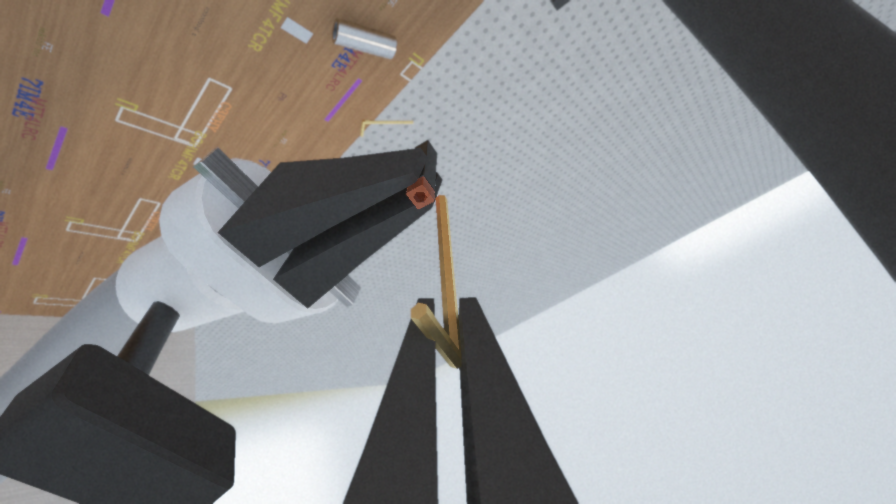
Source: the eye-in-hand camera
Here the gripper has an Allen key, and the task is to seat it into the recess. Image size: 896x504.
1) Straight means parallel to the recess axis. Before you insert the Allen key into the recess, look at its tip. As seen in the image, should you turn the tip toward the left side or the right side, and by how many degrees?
The right side, 5 degrees

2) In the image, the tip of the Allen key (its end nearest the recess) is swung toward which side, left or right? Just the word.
left

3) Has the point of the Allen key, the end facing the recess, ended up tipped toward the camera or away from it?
Toward the camera

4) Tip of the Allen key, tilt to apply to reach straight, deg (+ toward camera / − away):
-7°

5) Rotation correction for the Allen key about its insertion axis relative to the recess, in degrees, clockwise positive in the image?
-11

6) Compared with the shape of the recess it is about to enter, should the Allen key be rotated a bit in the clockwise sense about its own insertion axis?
No

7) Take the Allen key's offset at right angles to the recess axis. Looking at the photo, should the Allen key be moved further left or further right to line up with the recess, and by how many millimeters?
Further left, 7.1 mm

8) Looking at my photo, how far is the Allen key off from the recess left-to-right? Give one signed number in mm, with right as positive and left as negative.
+7.1 mm
